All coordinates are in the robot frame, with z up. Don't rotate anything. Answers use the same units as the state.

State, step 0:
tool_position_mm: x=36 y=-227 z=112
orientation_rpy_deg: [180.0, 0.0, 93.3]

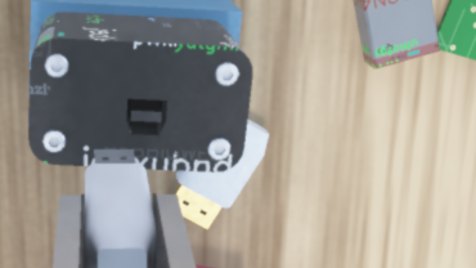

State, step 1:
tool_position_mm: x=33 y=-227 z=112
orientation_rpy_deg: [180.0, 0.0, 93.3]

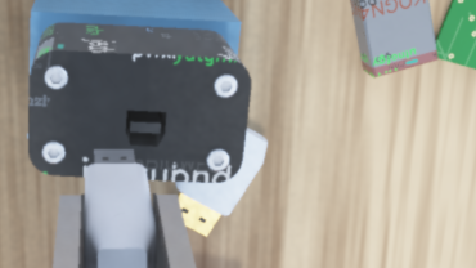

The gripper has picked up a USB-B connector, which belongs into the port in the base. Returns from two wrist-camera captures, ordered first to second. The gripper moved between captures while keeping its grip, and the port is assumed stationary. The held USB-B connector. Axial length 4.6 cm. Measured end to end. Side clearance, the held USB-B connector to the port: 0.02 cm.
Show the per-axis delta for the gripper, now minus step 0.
x=-3 y=0 z=0
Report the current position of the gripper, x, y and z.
x=33 y=-227 z=112
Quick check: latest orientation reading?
[180.0, 0.0, 93.3]
